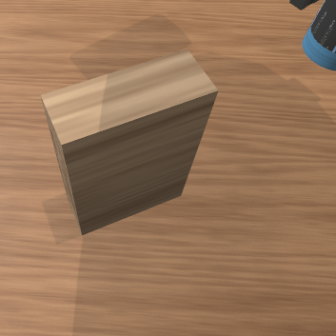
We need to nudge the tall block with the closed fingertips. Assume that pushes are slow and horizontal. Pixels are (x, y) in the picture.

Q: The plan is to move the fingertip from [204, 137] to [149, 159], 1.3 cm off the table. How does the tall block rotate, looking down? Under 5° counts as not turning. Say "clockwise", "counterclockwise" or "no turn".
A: counterclockwise

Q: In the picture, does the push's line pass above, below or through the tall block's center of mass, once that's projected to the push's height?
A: Above it

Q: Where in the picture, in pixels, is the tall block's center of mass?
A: [126, 156]
